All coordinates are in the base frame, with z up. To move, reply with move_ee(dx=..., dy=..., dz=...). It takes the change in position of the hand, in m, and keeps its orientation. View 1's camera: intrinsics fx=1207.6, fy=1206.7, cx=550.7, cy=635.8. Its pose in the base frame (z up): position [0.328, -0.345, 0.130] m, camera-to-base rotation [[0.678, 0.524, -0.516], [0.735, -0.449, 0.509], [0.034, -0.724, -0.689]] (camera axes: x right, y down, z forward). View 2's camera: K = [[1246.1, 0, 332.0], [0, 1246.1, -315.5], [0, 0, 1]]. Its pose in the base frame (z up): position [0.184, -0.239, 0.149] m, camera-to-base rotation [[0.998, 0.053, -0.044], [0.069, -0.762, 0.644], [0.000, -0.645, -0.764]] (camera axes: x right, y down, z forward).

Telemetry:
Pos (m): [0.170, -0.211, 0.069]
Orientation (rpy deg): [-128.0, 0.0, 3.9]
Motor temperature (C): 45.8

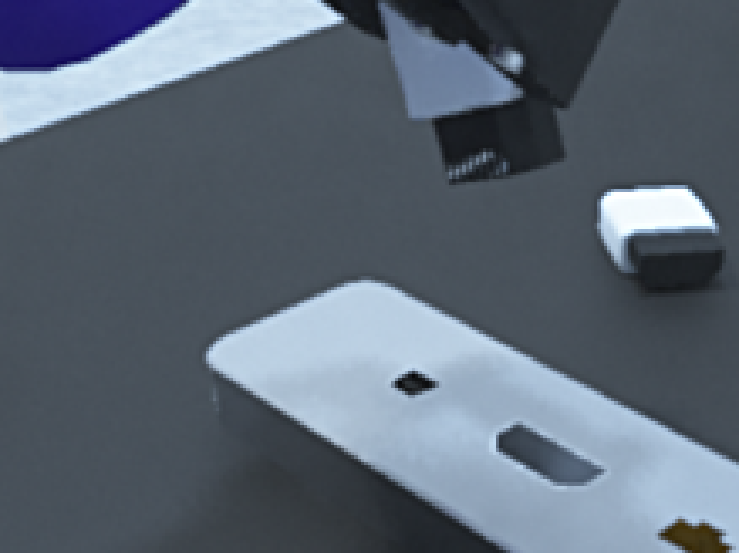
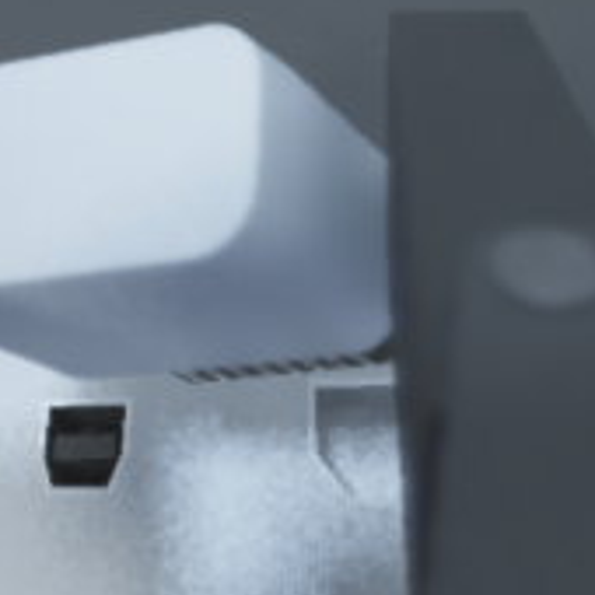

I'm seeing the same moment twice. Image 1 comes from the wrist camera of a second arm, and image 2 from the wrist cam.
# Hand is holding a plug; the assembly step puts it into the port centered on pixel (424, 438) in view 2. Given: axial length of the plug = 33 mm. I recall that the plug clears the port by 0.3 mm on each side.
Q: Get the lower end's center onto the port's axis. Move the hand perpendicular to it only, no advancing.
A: move_ee(dx=0.013, dy=0.000, dz=0.000)
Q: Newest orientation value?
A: [-128.0, 0.0, 3.9]
